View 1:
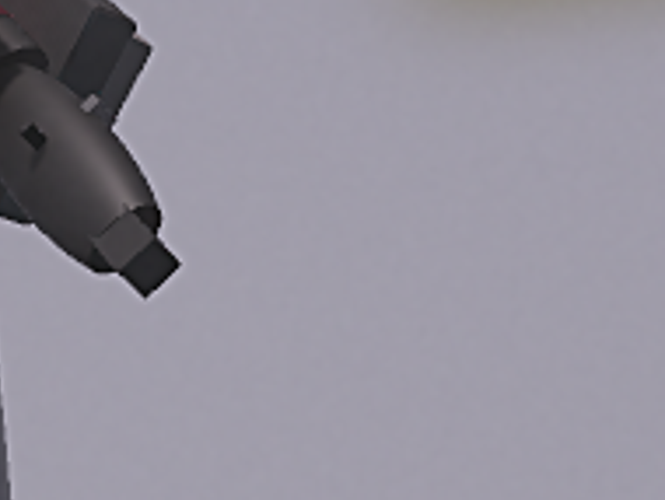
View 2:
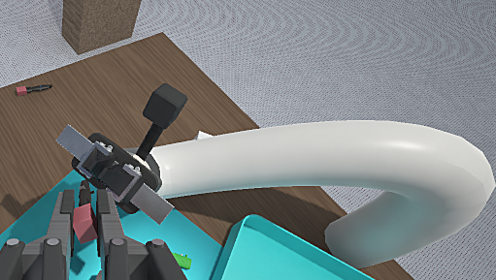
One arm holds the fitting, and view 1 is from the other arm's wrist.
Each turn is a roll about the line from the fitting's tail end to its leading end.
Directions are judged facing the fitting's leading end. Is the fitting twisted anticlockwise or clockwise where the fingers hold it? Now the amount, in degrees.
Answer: clockwise, 21°
